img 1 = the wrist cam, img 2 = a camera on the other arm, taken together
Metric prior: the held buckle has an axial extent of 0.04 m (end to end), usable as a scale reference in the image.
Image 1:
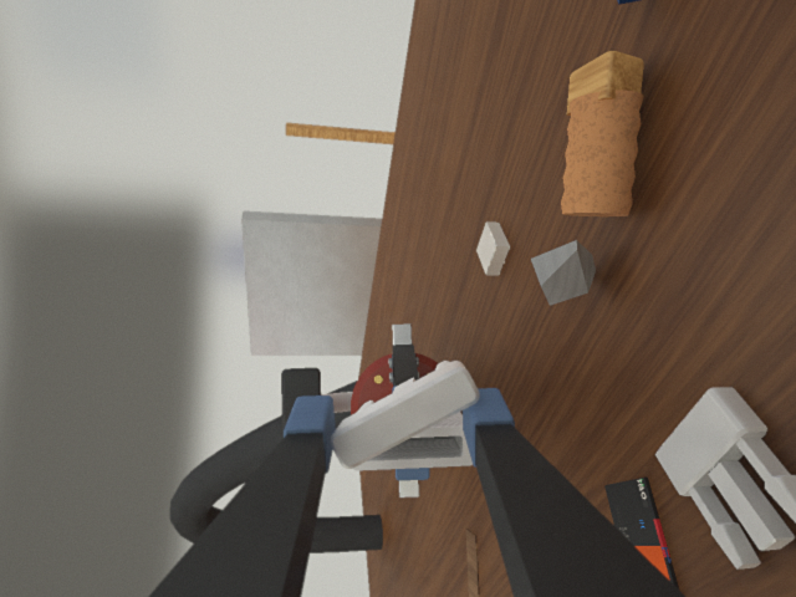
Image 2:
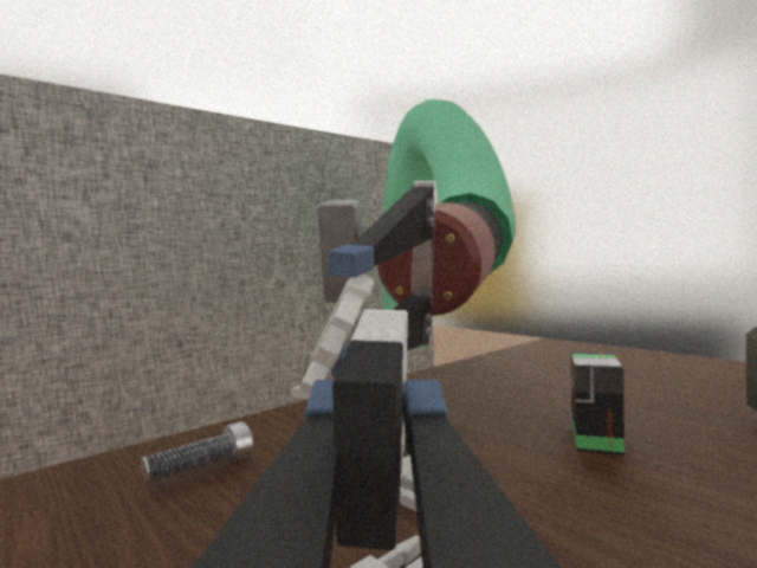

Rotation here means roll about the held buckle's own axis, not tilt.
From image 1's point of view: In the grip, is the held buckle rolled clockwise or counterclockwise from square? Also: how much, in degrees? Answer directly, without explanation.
26° counterclockwise
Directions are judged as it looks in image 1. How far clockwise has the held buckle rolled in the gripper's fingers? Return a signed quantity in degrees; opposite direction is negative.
-26
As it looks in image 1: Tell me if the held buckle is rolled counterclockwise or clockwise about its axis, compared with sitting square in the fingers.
counterclockwise
